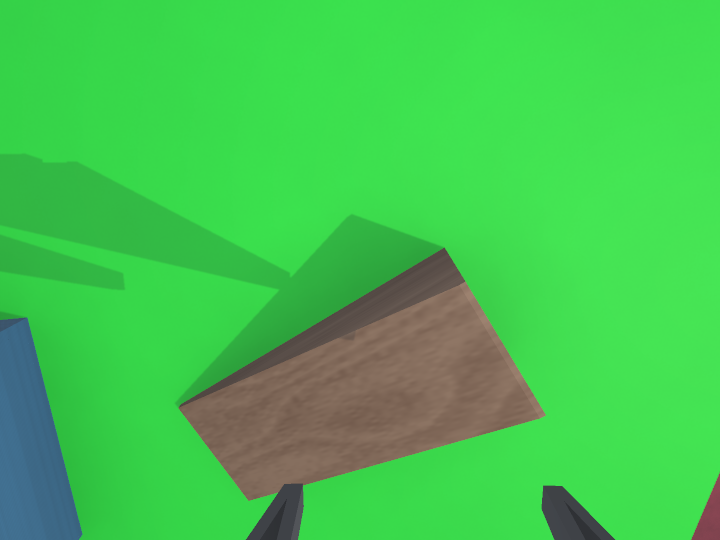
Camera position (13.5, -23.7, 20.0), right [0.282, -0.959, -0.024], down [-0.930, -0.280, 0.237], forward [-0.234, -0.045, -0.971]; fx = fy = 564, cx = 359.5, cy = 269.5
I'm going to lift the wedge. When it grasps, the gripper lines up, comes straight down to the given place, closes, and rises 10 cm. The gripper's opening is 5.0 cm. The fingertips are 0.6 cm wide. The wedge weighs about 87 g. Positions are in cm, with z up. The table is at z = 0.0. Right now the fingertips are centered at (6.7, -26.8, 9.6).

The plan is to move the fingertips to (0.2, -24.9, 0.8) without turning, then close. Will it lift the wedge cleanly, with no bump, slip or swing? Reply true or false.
false
